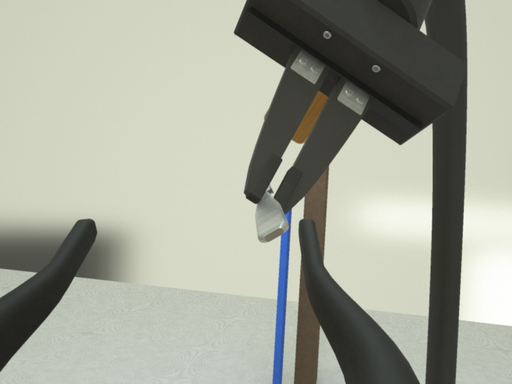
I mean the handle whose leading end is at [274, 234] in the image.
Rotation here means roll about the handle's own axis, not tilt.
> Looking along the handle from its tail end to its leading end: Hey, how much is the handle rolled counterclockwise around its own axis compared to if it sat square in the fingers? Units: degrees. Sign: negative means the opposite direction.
27
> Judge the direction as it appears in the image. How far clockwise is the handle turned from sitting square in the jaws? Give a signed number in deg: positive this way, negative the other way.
27
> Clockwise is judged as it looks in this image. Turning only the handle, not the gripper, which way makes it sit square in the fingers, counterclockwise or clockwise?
counterclockwise
